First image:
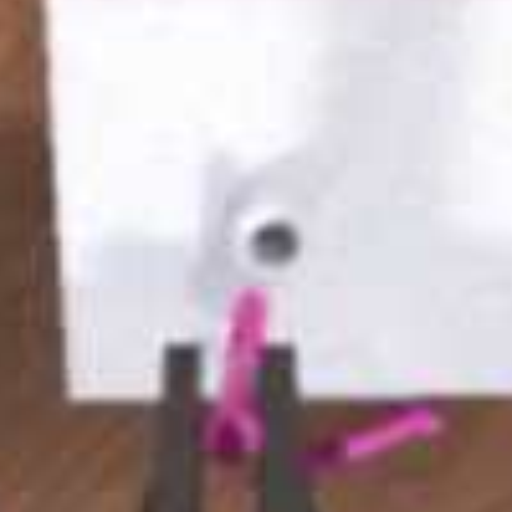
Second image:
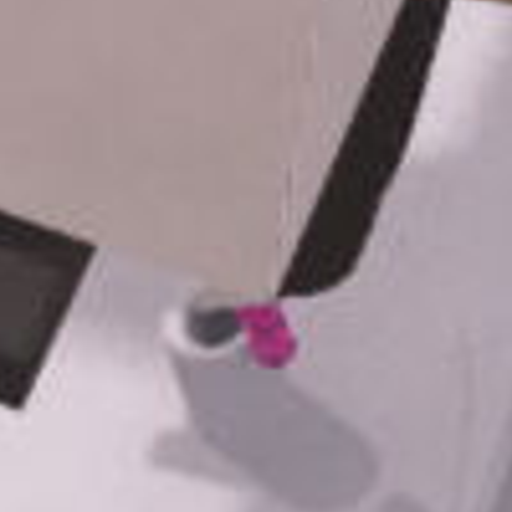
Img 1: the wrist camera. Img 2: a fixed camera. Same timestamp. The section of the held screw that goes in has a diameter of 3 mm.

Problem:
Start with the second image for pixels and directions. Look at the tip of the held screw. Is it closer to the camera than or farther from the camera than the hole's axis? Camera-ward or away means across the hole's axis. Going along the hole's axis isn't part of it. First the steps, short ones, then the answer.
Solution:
The second image: tip at (276, 351), hole at (213, 319)
The first image: tip at (252, 305), hole at (273, 245)
Let g be the gap along the axis, d the offset away from the second image's camera, and s the offset to the right in the second image
s ≈ 3.4 mm
In the second image it looks -3.4 mm out along the axis: 0.62 g + 0.79 d - 0.01 s = -3.4
In the first image it looks 5.1 mm out along the axis: 0.34 g - 0.49 d + 0.8 s = 5.1
Solving: g = 0.4 mm, d = -4.6 mm
Answer: Closer
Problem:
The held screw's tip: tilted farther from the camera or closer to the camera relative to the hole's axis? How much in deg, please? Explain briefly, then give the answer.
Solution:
Tip at (276, 351)
10 mm back along its center line: (243, 274)
If it were straight, that would be at (247, 264)
The difference has a component of 7.6 px closer to the camera
At about 11.64 px/mm, that's 7.6 / 11.64 = 0.7 mm
Its tail end leans asin(0.7 / 10) = 4° that way, so its tip points farther from the camera
Answer: 4° farther
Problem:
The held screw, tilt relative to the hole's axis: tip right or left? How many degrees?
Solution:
3° right
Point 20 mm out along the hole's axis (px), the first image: (279, 336)
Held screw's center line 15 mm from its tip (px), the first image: (240, 376)
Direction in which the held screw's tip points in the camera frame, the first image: [0.08, -0.42, 0.90]
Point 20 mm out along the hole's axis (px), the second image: (152, 144)
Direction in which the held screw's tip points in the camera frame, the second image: [0.24, 0.56, 0.79]
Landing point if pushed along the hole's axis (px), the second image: (276, 353)
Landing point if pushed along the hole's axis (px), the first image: (252, 304)
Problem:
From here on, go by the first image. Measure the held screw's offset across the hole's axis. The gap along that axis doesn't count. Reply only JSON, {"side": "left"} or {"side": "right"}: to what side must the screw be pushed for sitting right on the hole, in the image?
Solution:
{"side": "right"}
